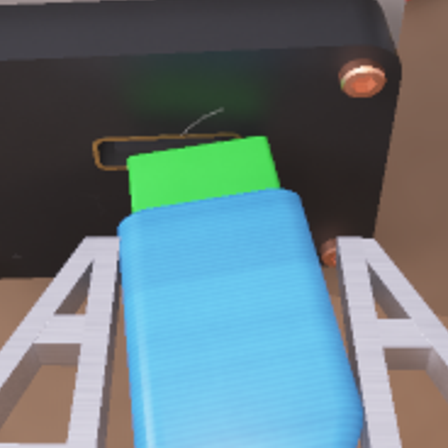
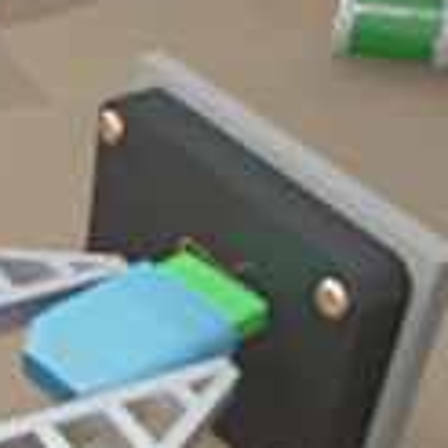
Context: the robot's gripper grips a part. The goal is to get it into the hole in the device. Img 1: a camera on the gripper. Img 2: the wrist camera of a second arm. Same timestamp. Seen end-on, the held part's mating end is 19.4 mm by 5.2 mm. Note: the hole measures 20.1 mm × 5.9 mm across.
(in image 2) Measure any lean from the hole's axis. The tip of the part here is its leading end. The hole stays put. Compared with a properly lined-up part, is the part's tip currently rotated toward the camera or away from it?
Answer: The tip is rotated 4° away from the camera.

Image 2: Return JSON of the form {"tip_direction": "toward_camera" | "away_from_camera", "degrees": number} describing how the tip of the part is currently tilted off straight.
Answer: {"tip_direction": "away_from_camera", "degrees": 4}

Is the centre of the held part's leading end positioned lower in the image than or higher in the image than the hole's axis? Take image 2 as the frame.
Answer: Lower

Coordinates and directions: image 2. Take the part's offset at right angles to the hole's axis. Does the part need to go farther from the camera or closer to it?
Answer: Farther from the camera, by 5 mm.

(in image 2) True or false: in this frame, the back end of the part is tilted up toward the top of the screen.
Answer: False

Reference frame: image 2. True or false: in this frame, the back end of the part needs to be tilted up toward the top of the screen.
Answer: True
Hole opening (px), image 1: (168, 151)
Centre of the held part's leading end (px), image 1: (198, 155)
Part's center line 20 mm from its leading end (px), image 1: (225, 304)
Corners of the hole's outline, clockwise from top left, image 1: (96, 141), (238, 135), (238, 161), (101, 167)
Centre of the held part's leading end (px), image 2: (223, 288)
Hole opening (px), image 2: (217, 282)
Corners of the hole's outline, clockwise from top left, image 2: (185, 240), (257, 299), (251, 326), (180, 266)
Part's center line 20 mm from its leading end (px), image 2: (139, 334)
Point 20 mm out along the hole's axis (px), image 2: (126, 316)
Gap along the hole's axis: 3 mm
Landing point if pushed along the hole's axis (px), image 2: (235, 284)
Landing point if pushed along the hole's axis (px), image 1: (197, 139)

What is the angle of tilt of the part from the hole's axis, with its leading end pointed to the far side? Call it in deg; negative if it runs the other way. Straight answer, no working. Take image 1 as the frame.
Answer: -2

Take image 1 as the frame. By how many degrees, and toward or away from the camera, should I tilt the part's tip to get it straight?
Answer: 2 degrees, away from the camera.

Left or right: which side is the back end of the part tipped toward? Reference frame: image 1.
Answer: Right

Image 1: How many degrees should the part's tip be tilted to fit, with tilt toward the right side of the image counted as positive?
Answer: 8°
